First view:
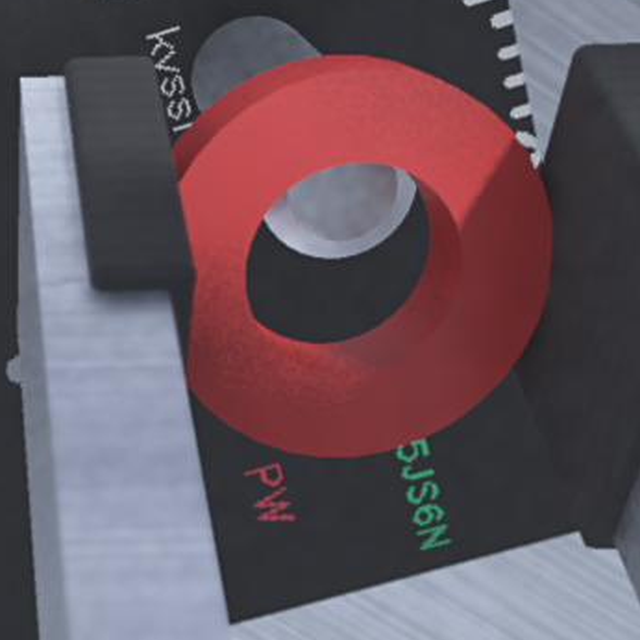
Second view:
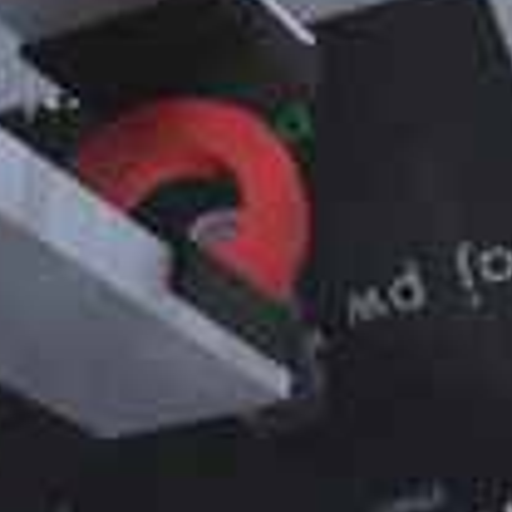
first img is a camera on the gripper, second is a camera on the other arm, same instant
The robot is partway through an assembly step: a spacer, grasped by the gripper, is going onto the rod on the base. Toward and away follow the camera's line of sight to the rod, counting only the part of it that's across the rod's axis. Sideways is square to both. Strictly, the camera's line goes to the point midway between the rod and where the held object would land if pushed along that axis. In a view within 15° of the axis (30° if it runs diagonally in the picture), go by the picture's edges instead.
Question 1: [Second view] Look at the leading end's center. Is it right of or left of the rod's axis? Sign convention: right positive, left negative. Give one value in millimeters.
-3.1
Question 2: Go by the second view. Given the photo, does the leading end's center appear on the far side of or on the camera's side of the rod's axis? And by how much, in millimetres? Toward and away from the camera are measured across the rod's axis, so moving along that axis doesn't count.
2.6 mm to the far side
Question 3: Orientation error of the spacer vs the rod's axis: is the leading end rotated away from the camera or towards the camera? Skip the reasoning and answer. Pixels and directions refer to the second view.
Away
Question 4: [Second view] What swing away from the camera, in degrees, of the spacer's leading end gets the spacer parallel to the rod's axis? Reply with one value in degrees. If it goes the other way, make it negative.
-4
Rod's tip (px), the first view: (342, 188)
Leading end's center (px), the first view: (327, 245)
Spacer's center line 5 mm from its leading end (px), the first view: (347, 263)
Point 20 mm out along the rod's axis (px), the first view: (411, 275)
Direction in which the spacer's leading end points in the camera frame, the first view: [-0.04, -0.31, 0.95]
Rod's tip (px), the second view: (221, 246)
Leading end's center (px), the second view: (186, 234)
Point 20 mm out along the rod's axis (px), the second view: (183, 152)
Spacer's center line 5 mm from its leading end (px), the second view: (177, 214)
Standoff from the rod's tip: 1.1 mm
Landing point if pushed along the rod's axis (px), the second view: (188, 239)
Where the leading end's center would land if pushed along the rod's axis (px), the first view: (324, 240)
